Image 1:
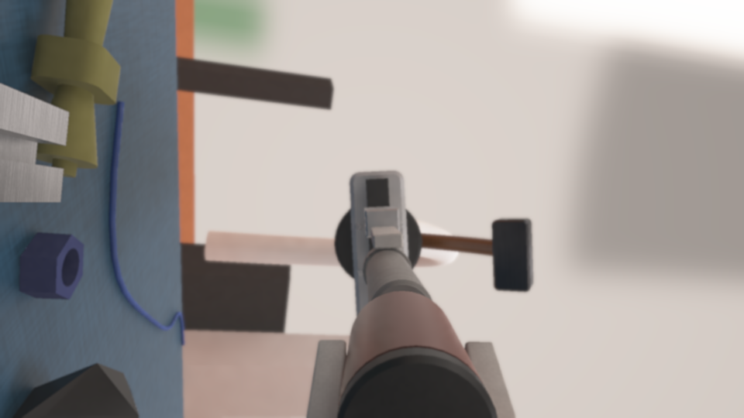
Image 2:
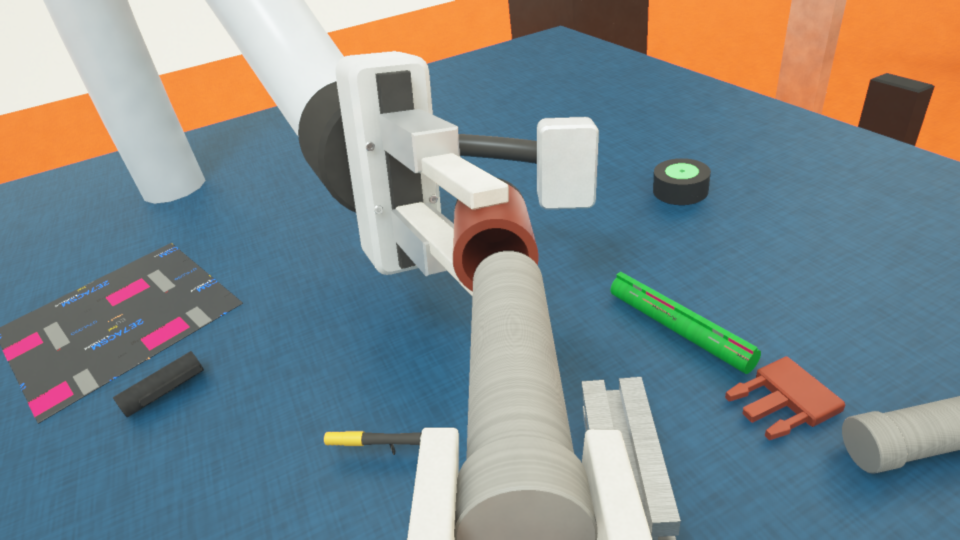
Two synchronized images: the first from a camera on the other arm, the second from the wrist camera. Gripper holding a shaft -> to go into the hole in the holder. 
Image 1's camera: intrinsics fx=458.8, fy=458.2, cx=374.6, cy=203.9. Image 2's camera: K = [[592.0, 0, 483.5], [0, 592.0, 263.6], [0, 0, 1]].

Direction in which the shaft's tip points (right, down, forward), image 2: [0.00, -0.45, 0.89]
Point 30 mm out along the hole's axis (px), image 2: [499, 299]
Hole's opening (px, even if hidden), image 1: [401, 342]
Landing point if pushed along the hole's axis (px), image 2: [504, 255]
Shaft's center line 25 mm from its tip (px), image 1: [396, 296]
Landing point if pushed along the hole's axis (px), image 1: [406, 332]
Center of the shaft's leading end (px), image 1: [402, 313]
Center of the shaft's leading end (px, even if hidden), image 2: [507, 280]
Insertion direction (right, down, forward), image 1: [0.00, 0.05, -1.00]

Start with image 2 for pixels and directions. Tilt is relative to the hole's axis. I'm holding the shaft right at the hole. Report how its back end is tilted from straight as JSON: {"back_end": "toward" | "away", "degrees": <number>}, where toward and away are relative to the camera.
{"back_end": "away", "degrees": 2}

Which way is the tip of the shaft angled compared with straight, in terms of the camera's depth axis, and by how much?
Toward the camera, 2°
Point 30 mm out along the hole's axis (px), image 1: [396, 313]
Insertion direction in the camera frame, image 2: [-0.03, -0.42, 0.91]

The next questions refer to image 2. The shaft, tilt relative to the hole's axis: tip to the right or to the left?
Right
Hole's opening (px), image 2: [495, 259]

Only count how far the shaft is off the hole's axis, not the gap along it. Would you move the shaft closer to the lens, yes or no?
No

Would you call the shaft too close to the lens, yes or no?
Yes
